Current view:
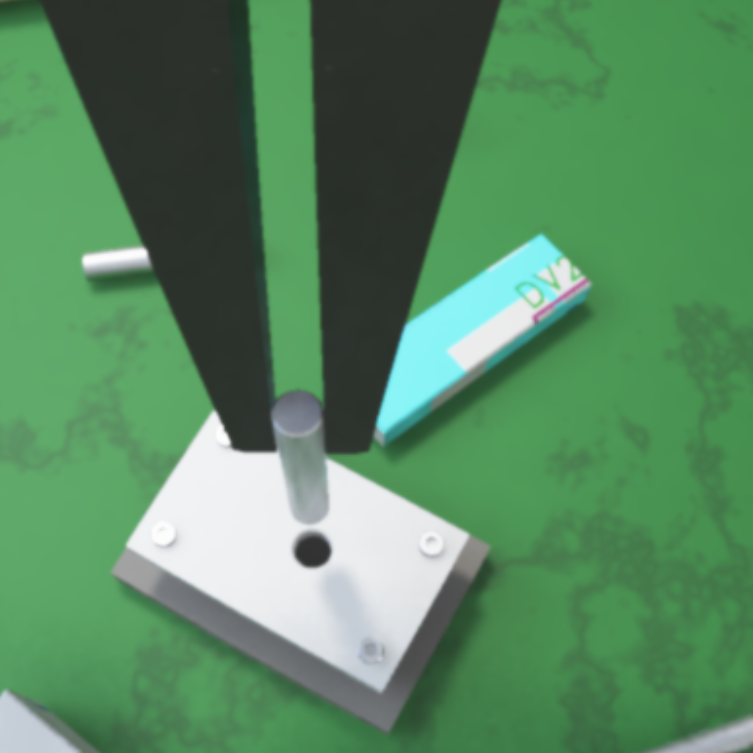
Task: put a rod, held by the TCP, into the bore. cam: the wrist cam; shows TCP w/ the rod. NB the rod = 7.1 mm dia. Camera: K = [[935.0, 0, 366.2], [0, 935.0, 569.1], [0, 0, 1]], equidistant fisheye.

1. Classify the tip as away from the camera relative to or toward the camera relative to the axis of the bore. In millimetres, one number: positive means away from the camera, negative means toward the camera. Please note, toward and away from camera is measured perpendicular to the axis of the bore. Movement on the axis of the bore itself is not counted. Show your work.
Tip at x=309, y=506, bore at x=312, y=549
Gap along the axis ≈ 17.2 mm
Pushed straight in, it lands at x=312, y=535
Its miss has a component of 13.5 px away from the camera
Scale that way ≈ 5.0 px/mm
Offset = 13.5 / 5.0 = 2.7 mm
So: 2.7
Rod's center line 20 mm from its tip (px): x=304, y=464
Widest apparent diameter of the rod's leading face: 41 px
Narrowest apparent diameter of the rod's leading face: 38 px
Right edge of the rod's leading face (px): x=329, y=504
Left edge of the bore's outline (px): x=293, y=551
